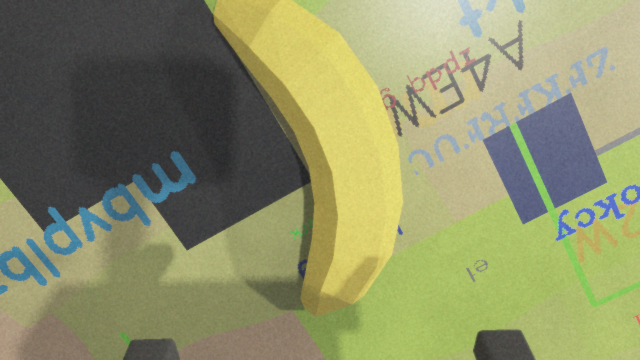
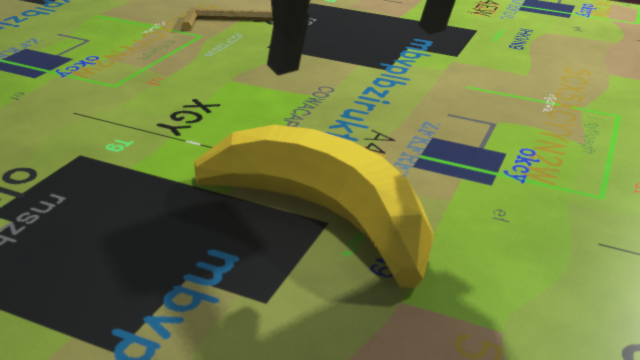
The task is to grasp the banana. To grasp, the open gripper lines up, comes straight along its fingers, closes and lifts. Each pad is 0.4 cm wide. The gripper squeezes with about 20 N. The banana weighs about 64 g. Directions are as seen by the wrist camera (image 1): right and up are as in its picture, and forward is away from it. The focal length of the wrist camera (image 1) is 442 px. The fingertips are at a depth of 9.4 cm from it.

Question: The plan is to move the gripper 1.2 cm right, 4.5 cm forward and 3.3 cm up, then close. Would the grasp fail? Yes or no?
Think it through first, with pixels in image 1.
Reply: Open fingertips: (262, 190) and (463, 185)
Their height above the table: 3.2 cm
Way in: clear.
Between the pads: nothing. They close 0.4 cm short of it.
Answer: Yes
